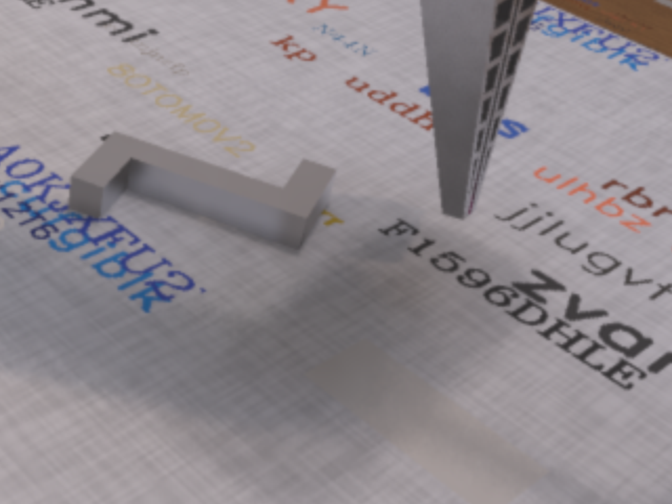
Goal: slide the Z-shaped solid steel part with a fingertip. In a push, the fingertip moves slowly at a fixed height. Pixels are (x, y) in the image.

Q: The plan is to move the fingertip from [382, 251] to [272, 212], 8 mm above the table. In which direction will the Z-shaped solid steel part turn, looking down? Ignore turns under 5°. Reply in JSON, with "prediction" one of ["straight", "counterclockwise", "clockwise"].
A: {"prediction": "straight"}
